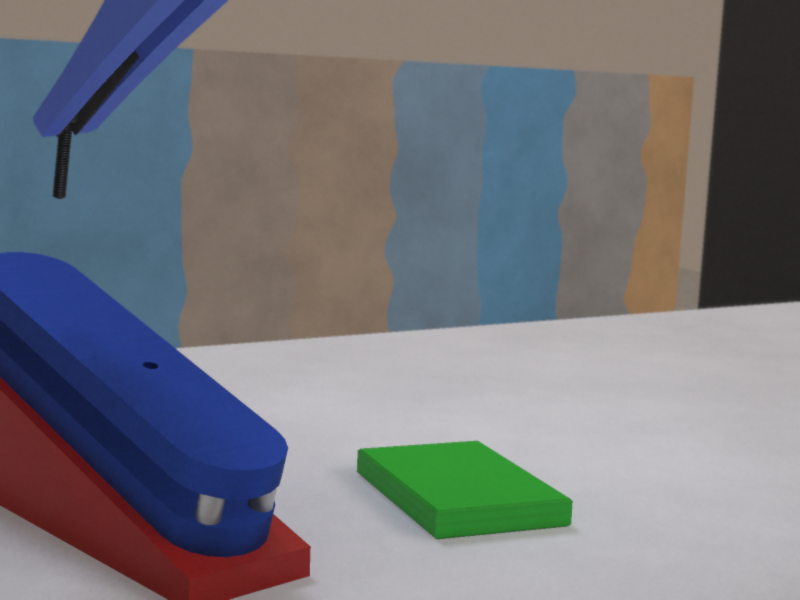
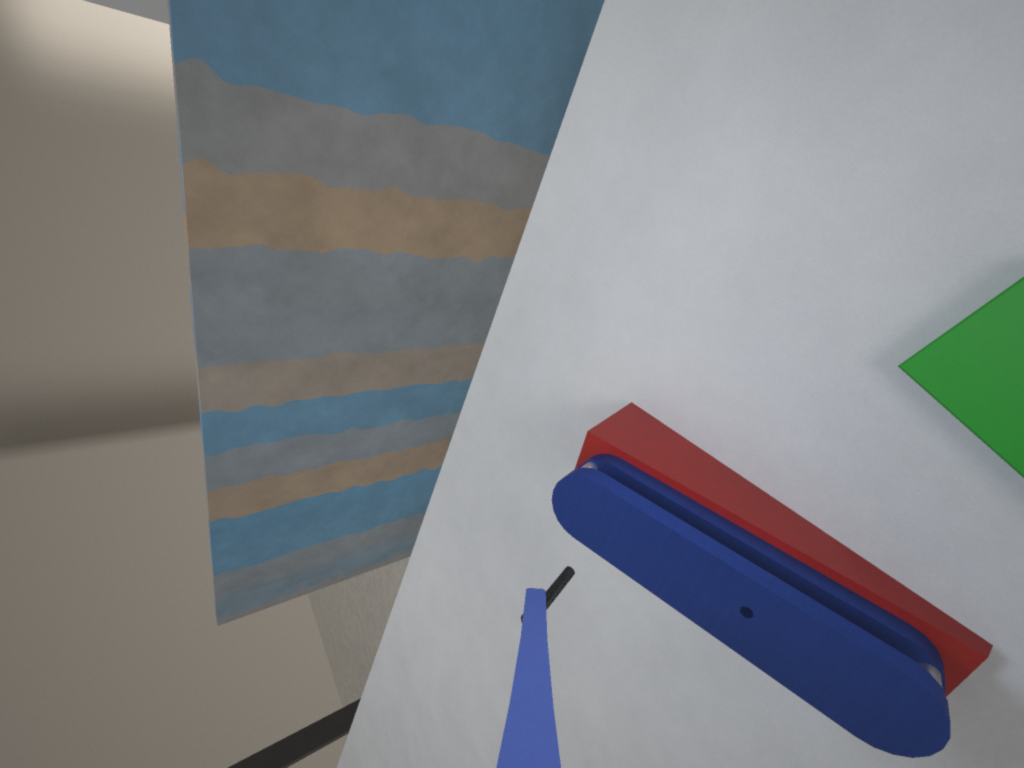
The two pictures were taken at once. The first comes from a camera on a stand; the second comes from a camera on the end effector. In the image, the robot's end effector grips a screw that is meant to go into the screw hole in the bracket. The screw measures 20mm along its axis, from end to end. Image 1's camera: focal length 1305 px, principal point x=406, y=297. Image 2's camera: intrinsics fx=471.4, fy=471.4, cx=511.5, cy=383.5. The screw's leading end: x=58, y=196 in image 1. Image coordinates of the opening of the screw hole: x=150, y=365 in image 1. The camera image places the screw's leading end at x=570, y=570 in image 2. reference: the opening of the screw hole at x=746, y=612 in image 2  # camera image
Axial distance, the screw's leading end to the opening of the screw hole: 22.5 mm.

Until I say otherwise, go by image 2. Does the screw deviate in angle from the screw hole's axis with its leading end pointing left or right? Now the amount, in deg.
Left, 3.1°
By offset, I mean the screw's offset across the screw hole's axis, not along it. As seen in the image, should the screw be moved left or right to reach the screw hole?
Right
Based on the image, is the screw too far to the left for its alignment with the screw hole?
Yes
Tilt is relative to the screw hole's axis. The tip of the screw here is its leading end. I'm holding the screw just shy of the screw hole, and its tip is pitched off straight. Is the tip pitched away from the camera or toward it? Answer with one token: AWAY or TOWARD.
TOWARD
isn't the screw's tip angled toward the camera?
yes
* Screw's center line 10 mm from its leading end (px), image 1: x=62, y=154
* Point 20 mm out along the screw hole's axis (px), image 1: x=166, y=278
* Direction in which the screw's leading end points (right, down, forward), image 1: [-0.20, 0.88, 0.43]
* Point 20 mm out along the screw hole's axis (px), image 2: x=726, y=665
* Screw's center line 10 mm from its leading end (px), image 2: x=550, y=594
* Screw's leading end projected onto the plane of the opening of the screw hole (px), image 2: x=608, y=531
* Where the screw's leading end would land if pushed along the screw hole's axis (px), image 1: x=45, y=288
